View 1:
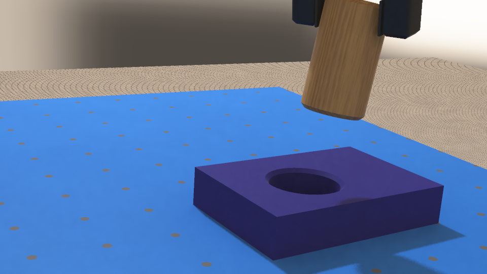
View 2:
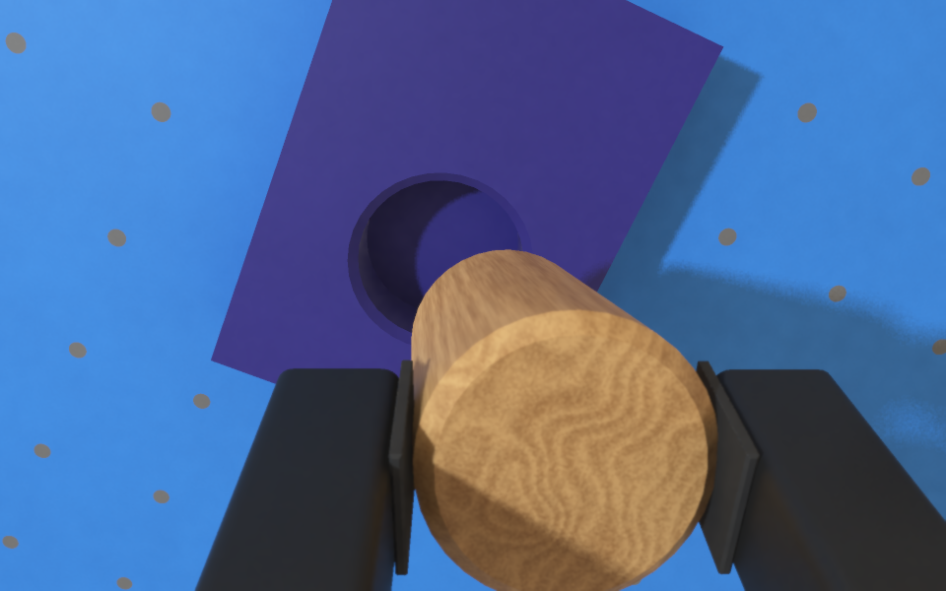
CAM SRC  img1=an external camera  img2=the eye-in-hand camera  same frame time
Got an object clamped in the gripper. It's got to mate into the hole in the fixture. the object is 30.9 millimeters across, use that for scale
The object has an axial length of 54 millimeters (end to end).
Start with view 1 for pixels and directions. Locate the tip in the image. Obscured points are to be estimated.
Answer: (331, 113)
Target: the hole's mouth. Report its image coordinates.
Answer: (304, 180)
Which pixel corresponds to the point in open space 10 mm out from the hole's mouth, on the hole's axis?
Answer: (306, 161)
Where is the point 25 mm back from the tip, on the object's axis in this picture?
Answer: (344, 61)
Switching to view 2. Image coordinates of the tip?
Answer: (503, 339)
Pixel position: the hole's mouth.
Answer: (440, 265)
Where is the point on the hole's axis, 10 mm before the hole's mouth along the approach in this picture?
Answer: (439, 280)
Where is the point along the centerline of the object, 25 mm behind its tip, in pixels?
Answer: (526, 382)
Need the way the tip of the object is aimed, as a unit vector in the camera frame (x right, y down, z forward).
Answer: [-0.09, -0.18, 0.98]
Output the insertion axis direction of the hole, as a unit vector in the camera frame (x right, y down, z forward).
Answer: [-0.01, -0.34, 0.94]
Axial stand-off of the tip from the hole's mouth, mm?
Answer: 37.2 mm
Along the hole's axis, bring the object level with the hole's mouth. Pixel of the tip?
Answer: (493, 270)
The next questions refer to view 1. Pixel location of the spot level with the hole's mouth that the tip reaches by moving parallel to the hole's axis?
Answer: (324, 186)
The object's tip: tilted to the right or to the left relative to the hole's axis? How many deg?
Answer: 8° left
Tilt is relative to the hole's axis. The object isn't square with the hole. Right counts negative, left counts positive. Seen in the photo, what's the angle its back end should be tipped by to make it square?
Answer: 8°
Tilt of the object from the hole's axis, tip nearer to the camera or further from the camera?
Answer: nearer
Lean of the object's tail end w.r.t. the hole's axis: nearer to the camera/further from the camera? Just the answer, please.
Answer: further
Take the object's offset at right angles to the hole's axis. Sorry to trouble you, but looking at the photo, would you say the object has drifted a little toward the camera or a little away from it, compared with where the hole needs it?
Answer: toward
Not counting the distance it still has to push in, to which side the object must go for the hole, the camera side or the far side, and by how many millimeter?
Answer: To the far side, 6.4 mm.
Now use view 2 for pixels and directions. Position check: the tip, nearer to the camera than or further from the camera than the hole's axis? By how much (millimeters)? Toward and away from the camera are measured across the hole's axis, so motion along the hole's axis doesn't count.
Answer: 1.5 mm further
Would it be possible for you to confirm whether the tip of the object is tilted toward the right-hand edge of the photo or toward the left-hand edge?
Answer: It is tilted toward the left-hand edge.
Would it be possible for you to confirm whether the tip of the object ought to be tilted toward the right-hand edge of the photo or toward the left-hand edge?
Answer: It ought to be tilted toward the right-hand edge.
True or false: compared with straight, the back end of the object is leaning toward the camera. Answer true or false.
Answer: true
